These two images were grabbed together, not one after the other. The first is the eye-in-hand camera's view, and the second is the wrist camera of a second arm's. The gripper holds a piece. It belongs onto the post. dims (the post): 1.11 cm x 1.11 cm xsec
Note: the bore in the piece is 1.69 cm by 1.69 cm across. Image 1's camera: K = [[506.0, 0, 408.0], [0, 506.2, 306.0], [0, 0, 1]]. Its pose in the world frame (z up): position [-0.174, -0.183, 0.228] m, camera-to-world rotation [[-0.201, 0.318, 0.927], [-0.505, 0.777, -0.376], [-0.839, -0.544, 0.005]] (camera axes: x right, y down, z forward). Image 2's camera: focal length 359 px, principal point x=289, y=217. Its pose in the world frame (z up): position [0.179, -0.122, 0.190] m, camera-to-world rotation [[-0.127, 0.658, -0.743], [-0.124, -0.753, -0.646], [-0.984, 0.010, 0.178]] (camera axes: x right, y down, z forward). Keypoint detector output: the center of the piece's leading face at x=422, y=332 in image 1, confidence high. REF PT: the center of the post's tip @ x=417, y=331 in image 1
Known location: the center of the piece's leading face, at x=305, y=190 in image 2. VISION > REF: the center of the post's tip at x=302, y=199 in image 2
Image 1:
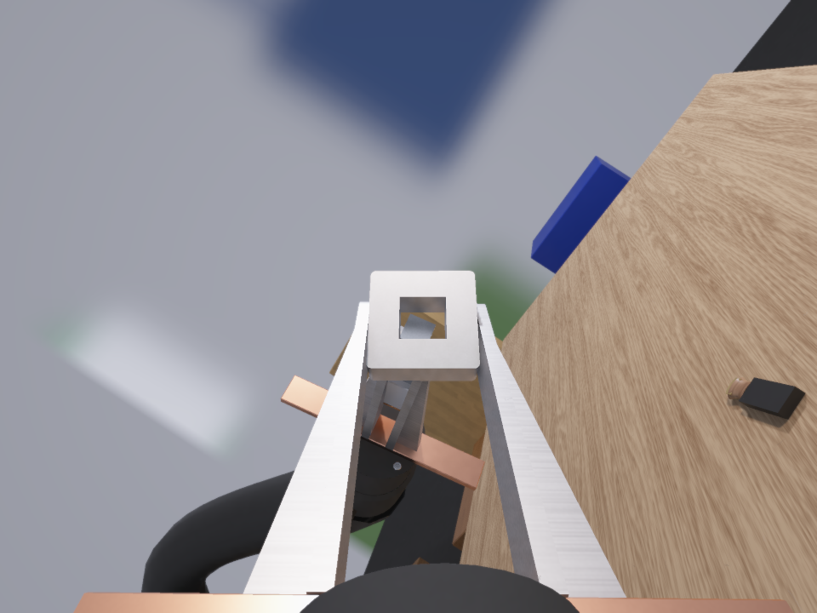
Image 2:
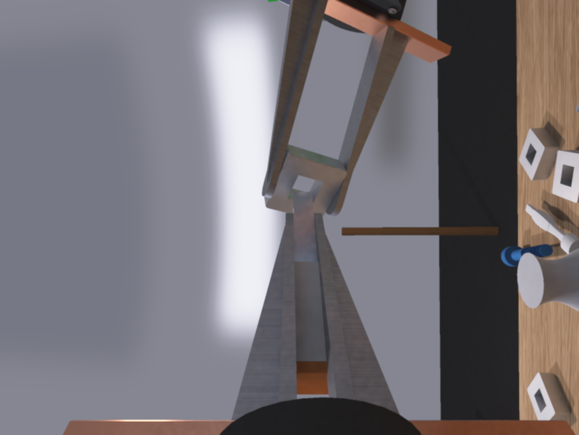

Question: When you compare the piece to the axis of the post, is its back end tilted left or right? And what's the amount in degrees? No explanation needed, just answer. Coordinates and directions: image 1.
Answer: left, 8°
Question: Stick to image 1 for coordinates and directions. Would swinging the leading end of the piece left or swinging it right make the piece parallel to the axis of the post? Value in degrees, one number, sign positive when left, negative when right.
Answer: 8
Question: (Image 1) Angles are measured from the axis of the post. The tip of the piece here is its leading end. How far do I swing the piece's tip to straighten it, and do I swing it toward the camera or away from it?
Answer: 3°, away from the camera
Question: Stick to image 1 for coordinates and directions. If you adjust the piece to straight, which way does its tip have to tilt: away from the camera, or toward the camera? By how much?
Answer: Away from the camera, 3 degrees
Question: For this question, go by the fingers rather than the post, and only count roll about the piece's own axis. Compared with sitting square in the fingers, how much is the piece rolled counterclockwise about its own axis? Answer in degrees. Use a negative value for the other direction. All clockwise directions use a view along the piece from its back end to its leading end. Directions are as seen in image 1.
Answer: 0
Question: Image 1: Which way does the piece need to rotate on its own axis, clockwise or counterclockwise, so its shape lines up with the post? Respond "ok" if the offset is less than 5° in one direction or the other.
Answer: clockwise
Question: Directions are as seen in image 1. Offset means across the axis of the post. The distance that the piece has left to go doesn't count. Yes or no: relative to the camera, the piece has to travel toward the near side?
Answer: No
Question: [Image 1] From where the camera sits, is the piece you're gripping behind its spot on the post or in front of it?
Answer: In front
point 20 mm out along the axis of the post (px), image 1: x=423, y=311
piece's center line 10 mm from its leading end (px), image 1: x=422, y=320
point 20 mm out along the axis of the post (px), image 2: x=301, y=179
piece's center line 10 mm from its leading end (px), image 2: x=302, y=181
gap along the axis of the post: 6 mm
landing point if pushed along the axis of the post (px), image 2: x=306, y=196
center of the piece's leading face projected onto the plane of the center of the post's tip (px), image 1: x=420, y=337
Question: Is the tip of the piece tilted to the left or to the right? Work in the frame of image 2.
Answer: The tip is tilted to the right.
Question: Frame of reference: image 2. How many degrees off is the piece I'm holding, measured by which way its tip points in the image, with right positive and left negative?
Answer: 8°
